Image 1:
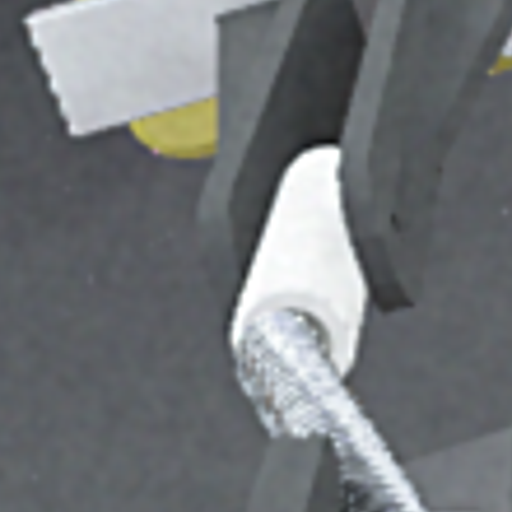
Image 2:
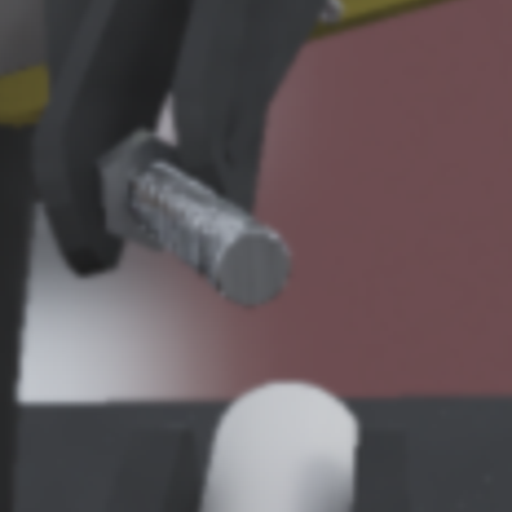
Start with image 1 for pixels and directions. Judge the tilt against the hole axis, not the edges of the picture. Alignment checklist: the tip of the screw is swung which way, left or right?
left
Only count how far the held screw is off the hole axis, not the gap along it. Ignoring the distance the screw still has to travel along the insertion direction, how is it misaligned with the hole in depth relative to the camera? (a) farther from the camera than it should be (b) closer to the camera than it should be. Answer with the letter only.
b
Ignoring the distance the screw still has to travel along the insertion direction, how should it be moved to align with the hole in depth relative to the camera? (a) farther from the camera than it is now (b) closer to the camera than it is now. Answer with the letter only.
a
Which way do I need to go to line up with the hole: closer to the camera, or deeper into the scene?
Deeper into the scene.
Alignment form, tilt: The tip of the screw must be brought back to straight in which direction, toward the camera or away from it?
The tip must be brought back 7° toward the camera.
